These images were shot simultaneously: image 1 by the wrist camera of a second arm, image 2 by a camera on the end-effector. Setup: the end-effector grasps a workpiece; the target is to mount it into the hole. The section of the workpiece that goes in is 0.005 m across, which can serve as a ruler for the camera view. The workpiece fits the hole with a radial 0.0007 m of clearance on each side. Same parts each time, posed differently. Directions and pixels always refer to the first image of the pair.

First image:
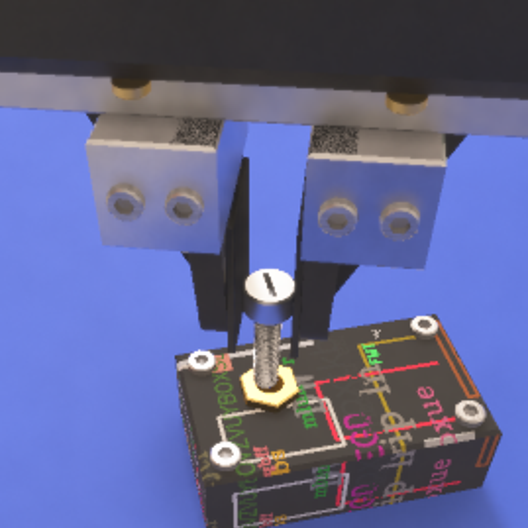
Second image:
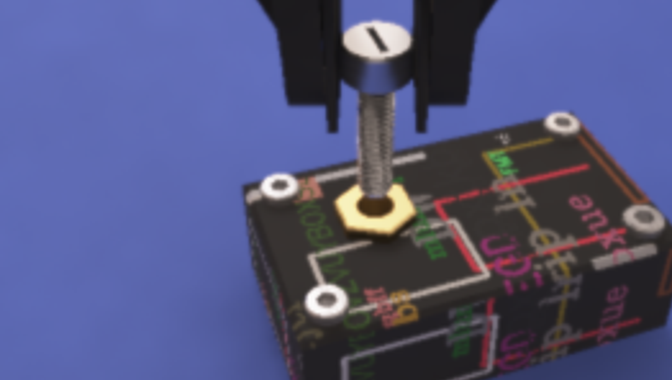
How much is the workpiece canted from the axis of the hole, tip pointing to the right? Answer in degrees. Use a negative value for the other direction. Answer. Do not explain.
-1
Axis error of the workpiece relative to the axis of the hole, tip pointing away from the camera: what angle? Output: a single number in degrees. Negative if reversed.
0

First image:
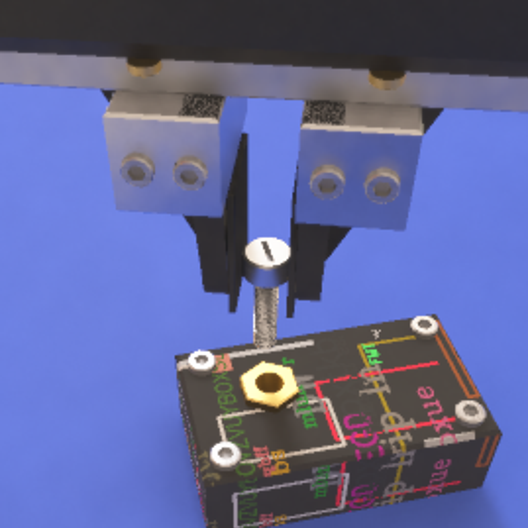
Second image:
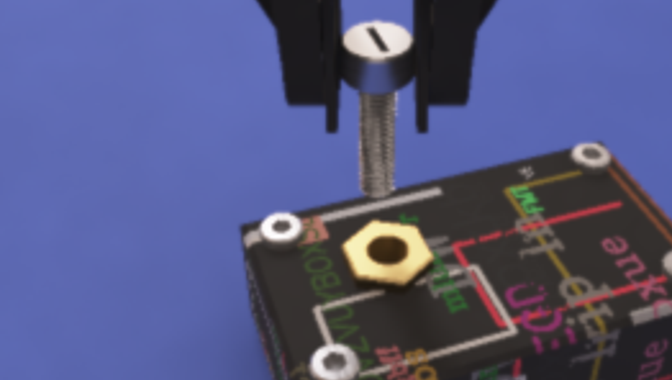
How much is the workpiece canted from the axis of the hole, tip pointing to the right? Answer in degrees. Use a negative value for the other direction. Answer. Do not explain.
0
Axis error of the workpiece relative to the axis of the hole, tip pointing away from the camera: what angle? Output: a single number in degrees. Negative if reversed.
0

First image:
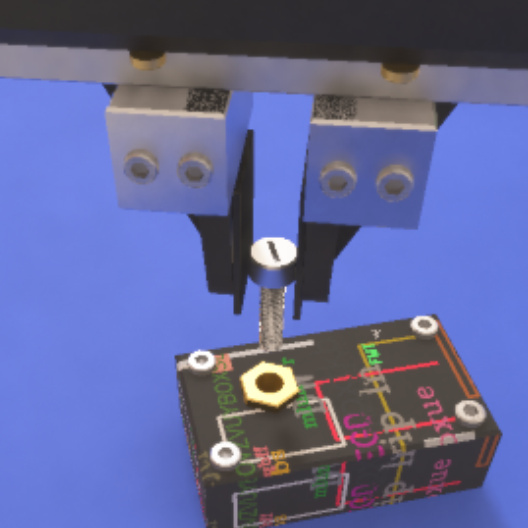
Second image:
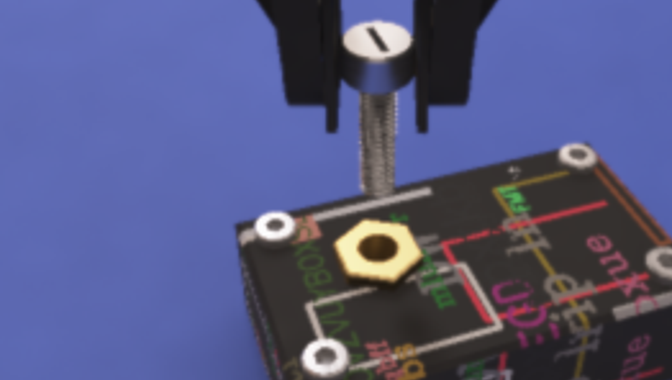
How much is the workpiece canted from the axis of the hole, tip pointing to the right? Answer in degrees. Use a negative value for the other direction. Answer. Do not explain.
0
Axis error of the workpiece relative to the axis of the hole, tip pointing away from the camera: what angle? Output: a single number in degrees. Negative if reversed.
0

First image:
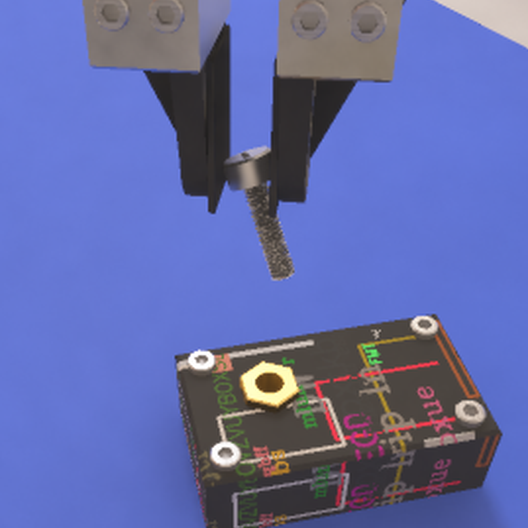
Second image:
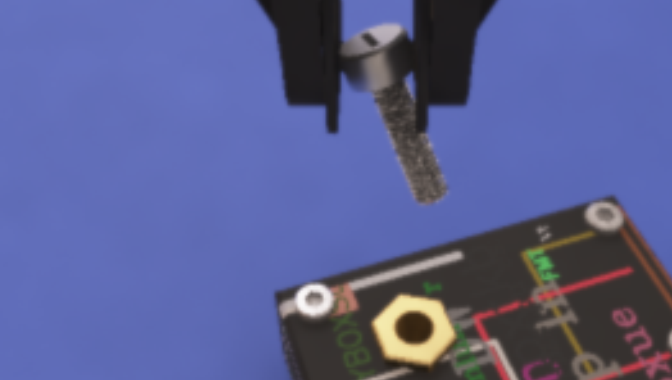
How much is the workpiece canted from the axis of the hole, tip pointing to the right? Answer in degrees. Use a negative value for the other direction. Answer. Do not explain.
19
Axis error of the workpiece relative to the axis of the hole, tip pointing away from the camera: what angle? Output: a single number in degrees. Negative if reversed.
-21

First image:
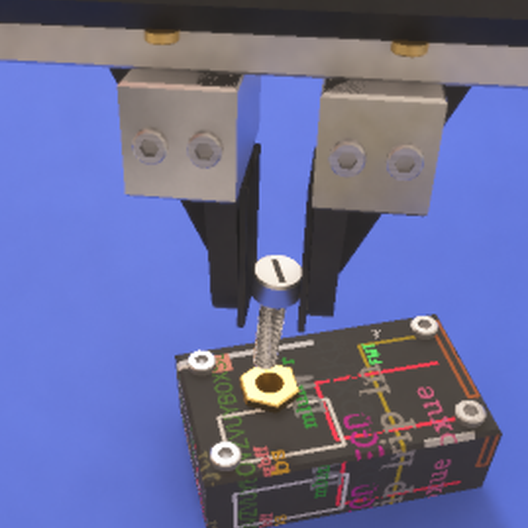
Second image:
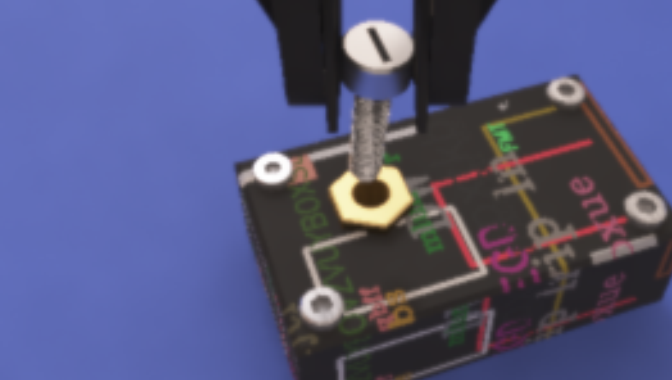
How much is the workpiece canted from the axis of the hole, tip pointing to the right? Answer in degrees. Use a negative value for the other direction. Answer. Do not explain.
-5
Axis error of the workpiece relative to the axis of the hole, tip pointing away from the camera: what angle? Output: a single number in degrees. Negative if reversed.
1
